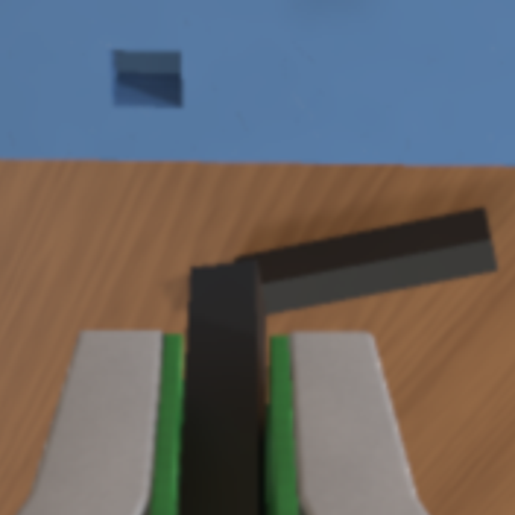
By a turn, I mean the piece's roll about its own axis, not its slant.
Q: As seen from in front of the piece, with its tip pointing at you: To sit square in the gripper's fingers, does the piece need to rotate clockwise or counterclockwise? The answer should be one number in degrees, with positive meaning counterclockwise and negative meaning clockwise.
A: 10
